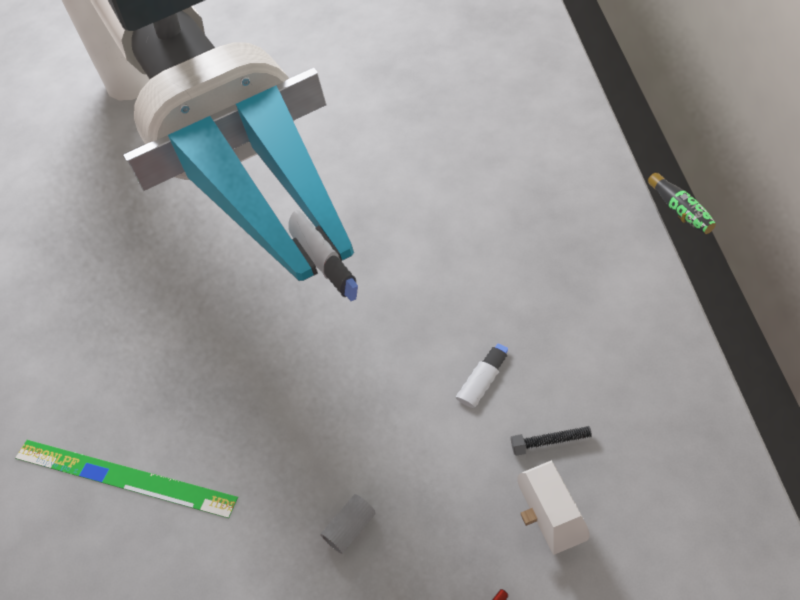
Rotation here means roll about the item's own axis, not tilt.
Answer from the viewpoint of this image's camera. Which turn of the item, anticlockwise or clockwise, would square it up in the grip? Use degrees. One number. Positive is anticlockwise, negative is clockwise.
17
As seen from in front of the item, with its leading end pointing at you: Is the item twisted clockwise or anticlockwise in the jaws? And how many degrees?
Clockwise, 17°
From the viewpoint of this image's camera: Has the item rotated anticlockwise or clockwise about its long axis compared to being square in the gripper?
Clockwise
